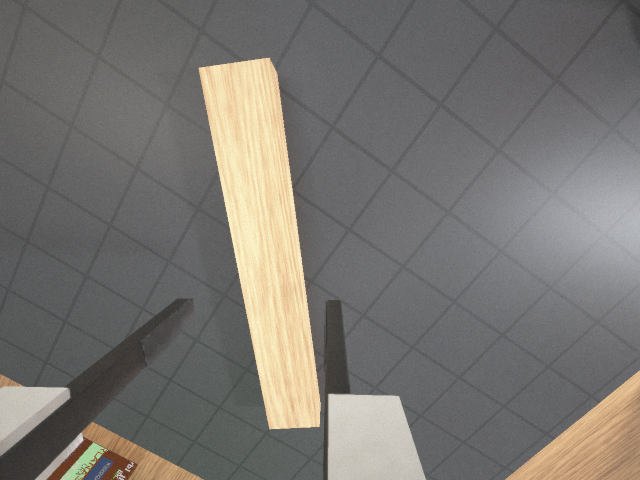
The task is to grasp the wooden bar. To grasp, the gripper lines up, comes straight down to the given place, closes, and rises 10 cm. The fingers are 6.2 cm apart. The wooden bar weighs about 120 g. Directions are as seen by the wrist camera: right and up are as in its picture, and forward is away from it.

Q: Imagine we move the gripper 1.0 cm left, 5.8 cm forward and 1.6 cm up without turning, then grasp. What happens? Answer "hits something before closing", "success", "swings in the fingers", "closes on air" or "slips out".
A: success
